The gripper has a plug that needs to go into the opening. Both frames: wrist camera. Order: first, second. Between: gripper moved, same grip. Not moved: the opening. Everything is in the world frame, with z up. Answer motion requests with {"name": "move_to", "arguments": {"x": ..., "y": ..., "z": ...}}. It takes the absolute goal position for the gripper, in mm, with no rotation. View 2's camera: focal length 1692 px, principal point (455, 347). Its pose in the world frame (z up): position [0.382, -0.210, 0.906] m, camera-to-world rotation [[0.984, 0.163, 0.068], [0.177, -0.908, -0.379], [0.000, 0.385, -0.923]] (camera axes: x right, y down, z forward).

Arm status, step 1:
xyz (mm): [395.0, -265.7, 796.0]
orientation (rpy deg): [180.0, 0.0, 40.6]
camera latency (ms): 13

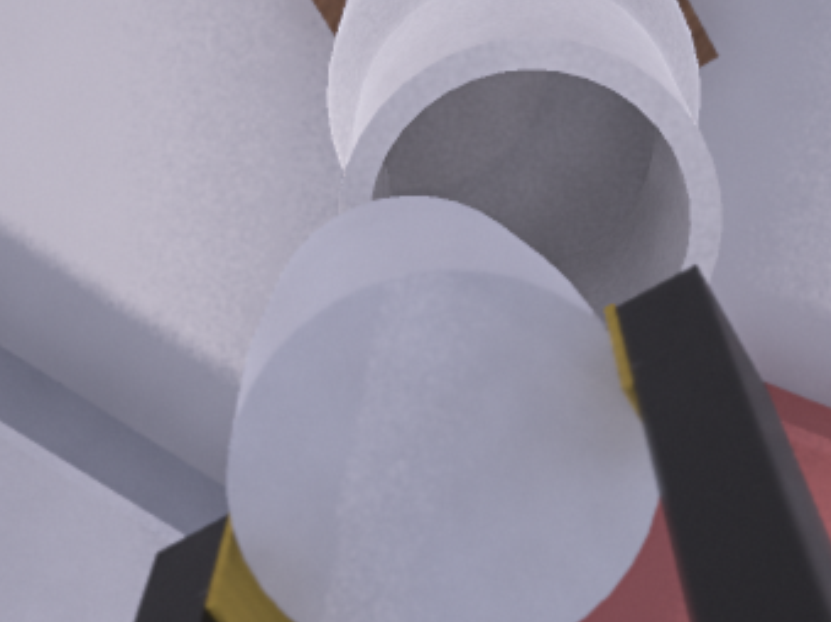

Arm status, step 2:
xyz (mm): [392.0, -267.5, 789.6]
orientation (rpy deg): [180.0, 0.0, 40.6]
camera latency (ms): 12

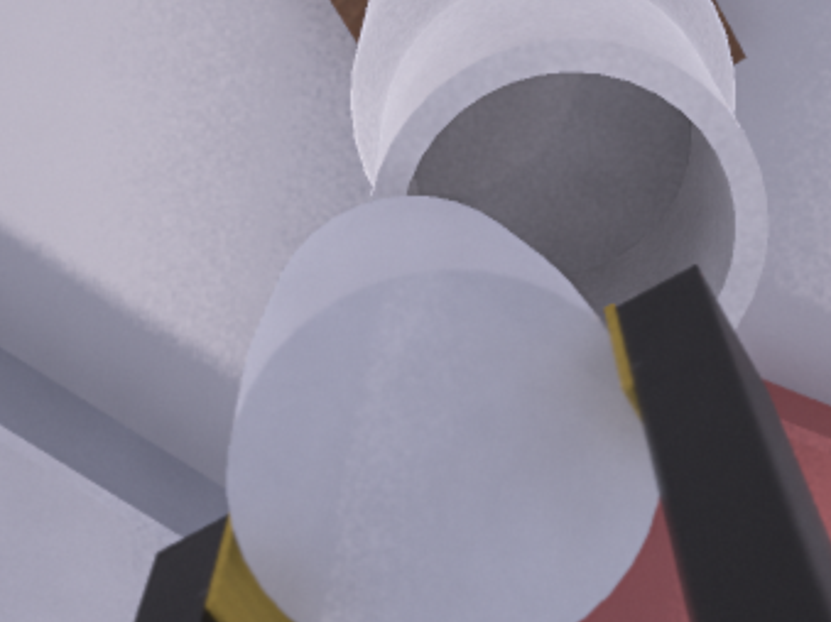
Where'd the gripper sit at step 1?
[395.0, -265.7, 796.0]

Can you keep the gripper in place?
{"name": "move_to", "arguments": {"x": 392.0, "y": -267.5, "z": 789.6}}
